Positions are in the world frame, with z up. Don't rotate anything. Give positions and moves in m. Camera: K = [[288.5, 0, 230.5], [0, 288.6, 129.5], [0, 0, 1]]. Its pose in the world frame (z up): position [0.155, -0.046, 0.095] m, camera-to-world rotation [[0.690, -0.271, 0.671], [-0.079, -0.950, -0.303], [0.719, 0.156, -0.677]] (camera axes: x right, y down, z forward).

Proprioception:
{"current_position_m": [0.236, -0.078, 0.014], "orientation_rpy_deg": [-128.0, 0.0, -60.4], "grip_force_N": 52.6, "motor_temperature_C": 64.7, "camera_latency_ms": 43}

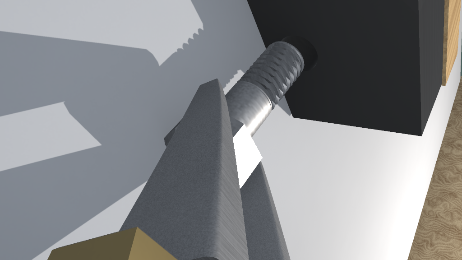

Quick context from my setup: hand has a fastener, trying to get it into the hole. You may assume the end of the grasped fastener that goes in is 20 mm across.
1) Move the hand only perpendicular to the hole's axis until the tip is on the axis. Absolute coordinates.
[0.237, -0.080, 0.016]
